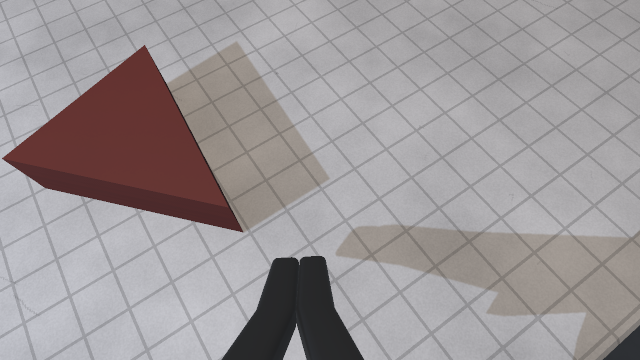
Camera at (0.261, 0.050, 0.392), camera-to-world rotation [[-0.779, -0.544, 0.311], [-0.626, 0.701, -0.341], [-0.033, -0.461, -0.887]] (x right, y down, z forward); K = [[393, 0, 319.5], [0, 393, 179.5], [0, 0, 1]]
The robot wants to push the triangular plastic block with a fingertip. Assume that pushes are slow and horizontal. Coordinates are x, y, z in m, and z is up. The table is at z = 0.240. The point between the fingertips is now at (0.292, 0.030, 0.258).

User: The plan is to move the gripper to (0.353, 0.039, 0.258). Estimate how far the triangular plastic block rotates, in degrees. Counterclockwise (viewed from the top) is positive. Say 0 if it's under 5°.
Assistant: 10

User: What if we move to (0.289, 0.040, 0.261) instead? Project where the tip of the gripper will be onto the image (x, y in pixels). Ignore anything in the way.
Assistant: (286, 295)

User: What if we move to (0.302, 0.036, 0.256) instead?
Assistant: (267, 266)

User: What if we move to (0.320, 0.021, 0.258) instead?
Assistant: (258, 205)

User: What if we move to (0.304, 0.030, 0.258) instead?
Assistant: (274, 248)
